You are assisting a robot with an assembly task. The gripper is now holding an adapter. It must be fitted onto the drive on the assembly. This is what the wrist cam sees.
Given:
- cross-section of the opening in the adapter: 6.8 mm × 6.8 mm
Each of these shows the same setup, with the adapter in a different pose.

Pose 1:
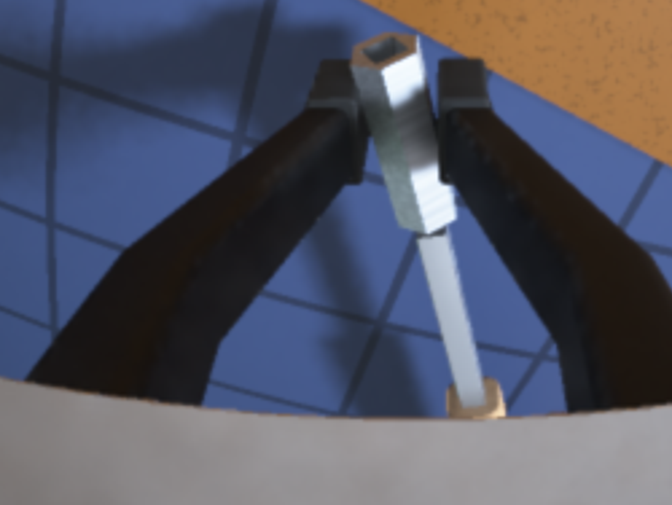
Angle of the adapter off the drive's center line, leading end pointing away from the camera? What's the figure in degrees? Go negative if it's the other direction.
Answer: 4

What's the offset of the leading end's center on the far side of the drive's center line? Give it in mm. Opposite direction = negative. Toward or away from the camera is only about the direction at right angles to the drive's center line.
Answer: 0

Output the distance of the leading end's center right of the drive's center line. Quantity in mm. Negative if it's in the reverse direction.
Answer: 0

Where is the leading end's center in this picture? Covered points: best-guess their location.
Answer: [427, 212]

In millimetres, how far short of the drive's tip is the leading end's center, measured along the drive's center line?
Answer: 4 mm

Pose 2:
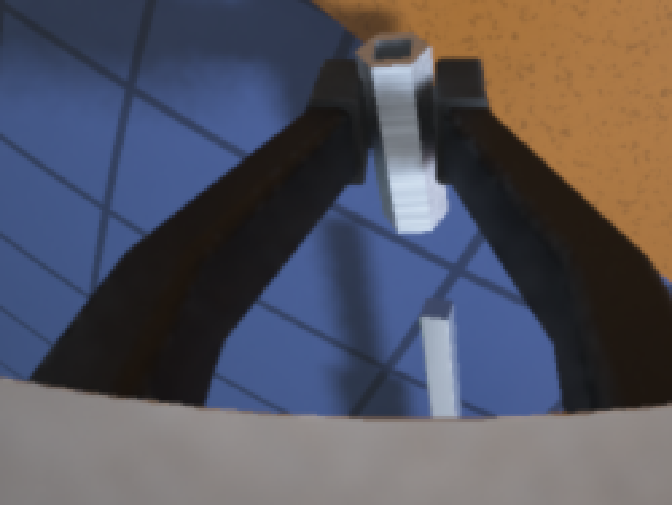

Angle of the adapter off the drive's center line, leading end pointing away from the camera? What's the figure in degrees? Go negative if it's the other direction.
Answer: 7

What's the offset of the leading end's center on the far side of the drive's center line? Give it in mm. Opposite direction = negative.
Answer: 2

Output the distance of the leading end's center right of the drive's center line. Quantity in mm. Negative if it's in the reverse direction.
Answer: -3

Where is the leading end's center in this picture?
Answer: [415, 213]

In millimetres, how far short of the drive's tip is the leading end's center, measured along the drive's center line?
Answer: 25 mm

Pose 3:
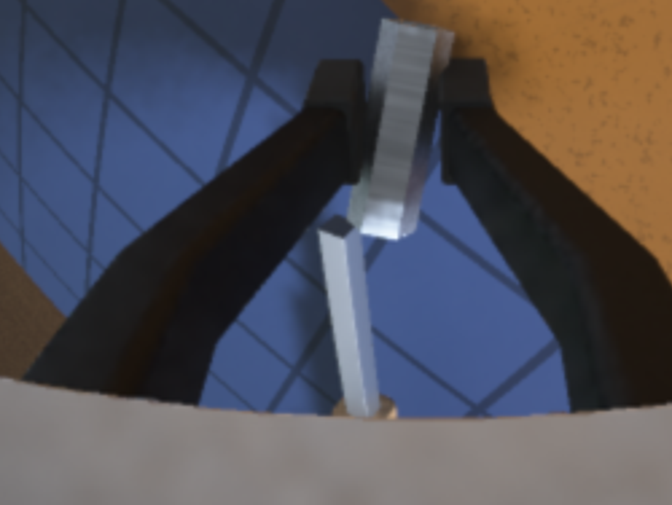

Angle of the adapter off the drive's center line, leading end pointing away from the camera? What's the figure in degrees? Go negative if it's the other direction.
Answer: -16

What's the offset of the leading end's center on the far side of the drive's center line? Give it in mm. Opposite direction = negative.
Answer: -7

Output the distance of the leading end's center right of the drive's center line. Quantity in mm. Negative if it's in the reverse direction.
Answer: 8

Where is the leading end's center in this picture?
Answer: [380, 226]

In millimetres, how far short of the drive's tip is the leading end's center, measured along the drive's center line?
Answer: 4 mm

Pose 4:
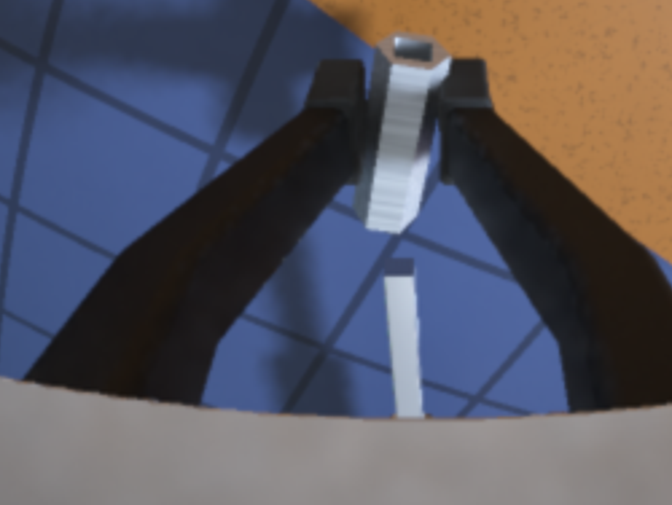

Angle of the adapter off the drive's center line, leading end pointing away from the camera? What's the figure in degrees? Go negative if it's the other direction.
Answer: 8

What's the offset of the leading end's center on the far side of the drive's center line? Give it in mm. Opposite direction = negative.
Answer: 1

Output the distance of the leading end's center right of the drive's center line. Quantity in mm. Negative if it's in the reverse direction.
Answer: -2

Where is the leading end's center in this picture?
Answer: [384, 212]

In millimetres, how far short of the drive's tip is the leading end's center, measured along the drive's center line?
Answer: 14 mm

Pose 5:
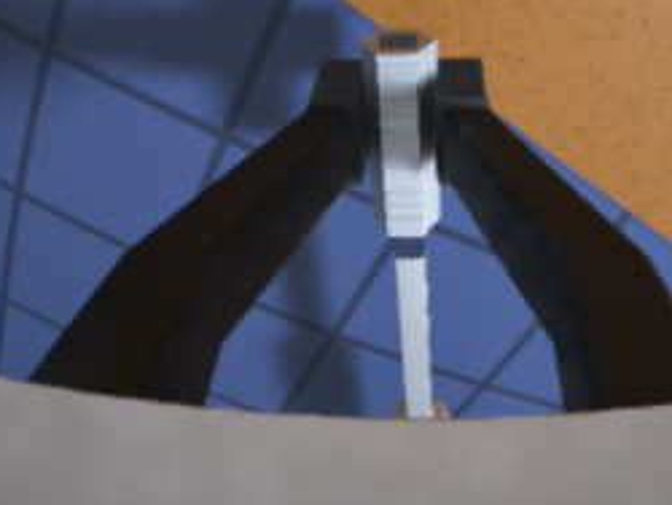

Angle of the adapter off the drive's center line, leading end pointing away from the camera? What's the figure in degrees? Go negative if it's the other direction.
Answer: 0

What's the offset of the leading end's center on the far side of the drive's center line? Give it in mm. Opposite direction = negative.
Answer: -3

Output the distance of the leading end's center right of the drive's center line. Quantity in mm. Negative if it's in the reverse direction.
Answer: 0

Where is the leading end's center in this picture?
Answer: [406, 219]

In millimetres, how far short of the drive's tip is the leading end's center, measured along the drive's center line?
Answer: 11 mm

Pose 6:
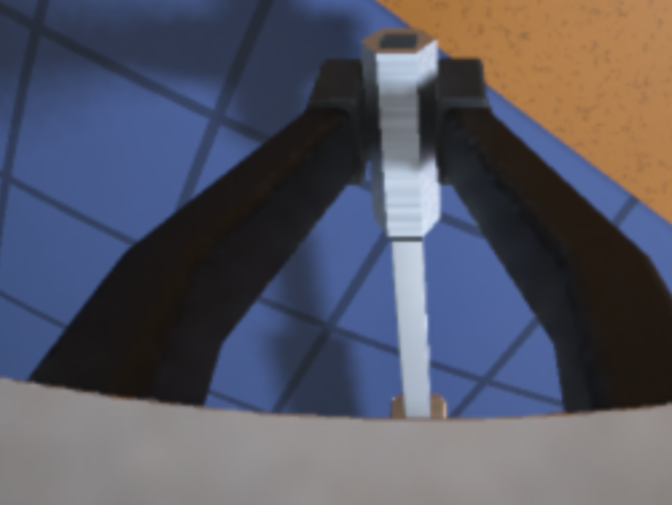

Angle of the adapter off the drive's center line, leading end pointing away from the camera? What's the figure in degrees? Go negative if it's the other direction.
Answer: 0

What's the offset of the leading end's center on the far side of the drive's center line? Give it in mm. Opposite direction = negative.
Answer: 0

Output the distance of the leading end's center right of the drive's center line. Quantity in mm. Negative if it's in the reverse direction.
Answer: 0

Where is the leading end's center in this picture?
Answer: [406, 219]

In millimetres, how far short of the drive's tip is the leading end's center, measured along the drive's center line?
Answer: 3 mm

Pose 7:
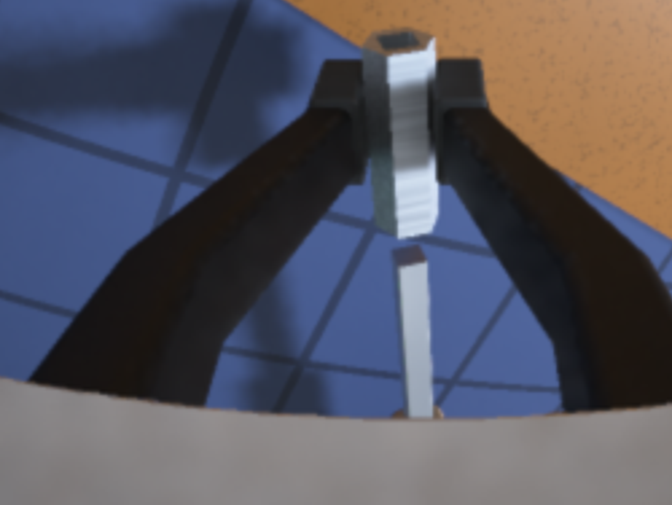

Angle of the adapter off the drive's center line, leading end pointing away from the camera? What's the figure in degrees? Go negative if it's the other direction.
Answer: 0

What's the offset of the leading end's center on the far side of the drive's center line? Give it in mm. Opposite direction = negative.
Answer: 0

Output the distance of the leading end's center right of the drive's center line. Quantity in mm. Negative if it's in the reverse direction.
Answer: 0

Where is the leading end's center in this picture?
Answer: [407, 219]

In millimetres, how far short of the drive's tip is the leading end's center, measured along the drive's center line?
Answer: 10 mm

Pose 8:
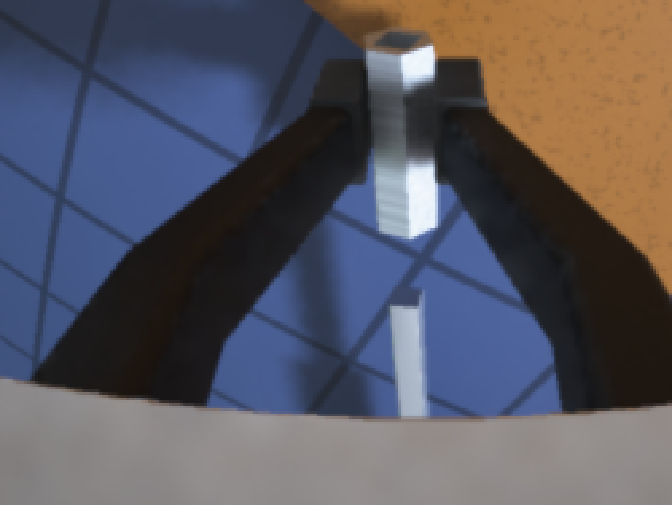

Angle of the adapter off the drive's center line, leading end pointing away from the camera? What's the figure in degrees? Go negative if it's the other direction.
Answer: 0

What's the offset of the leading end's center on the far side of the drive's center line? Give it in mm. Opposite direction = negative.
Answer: 1

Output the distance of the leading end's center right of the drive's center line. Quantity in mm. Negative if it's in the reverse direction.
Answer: 1

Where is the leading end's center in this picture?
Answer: [406, 219]

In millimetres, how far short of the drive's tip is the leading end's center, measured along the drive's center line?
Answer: 21 mm
